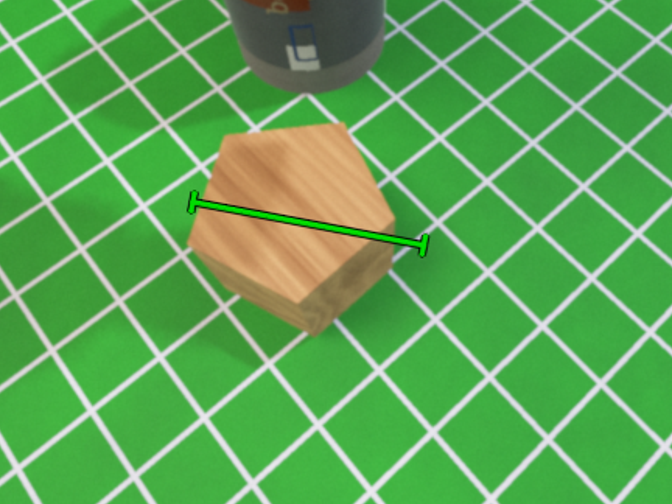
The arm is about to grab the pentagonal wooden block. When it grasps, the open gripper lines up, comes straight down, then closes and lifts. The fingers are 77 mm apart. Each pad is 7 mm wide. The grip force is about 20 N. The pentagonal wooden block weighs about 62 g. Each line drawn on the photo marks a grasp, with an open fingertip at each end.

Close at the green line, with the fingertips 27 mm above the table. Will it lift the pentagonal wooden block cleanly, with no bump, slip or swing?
Yes
